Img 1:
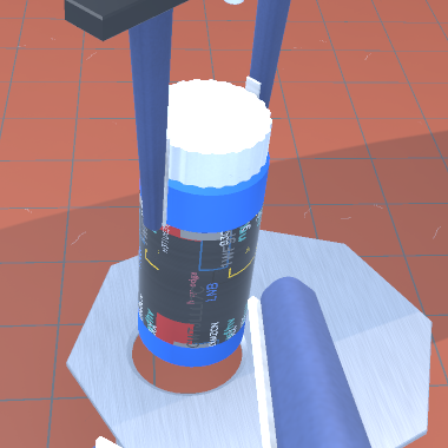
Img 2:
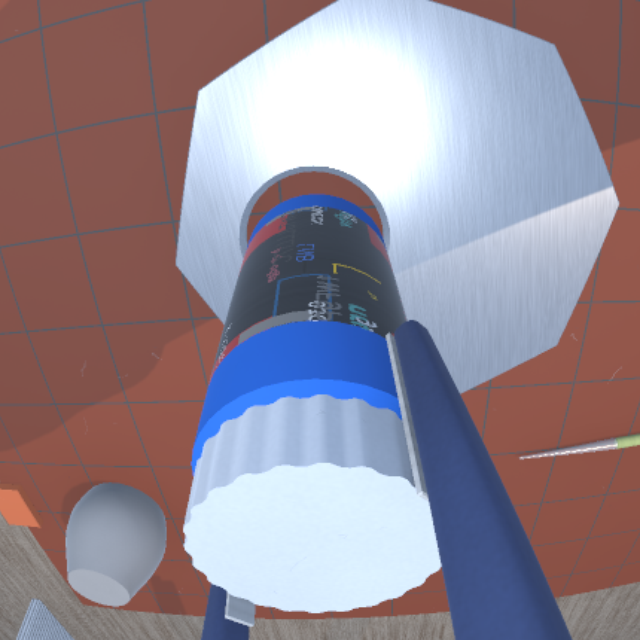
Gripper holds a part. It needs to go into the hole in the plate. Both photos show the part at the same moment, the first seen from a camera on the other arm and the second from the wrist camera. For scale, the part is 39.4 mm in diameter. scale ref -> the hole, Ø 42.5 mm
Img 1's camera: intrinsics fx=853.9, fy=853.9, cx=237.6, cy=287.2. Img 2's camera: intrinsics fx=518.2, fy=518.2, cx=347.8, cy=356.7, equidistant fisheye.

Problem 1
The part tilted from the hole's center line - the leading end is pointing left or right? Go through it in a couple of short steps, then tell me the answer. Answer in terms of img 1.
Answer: Leading end at (190, 328)
50 mm back along its center line: (199, 229)
If it were straight, that would be at (193, 224)
The difference has a component of 5.9 px right
At about 3.02 px/mm, that's 5.9 / 3.02 = 2.0 mm
Its back end leans asin(2.0 / 50) = 2° that way, so its leading end points left
Answer: Left
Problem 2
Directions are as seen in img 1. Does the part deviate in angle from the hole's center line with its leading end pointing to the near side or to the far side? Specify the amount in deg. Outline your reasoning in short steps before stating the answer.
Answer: Leading end at (190, 328)
50 mm back along its center line: (199, 229)
If it were straight, that would be at (193, 224)
The difference has a component of 4.7 px to the near side
At about 1.92 px/mm, that's 4.7 / 1.92 = 2.4 mm
Its back end leans asin(2.4 / 50) = 3° that way, so its leading end points to the far side
Answer: Far side, 3 degrees
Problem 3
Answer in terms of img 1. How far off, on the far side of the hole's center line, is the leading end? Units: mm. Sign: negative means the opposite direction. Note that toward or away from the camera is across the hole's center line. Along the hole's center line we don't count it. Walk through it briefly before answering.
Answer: Img 1: leading end at (190, 328), hole at (187, 348)
Img 2: leading end at (316, 257), hole at (314, 239)
Let g be the gap along the axis, d the offset away from img 1's camera, and s the offset to the right in img 1
s ≈ 1.2 mm
In img 1 it looks 7.5 mm out along the axis: 0.67 g + 0.74 d = 7.5
In img 2 it looks 5.0 mm out along the axis: 0.34 g - 0.93 d - 0.13 s = 5.0
Solving: g = 12.3 mm, d = -1.0 mm
Answer: -1.0
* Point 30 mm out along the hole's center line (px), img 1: (188, 292)
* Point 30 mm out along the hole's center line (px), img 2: (308, 279)
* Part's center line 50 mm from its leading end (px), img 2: (316, 360)
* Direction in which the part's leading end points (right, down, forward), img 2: [-0.05, -0.58, 0.81]
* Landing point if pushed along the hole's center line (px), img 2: (318, 243)
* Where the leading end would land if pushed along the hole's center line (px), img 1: (190, 350)
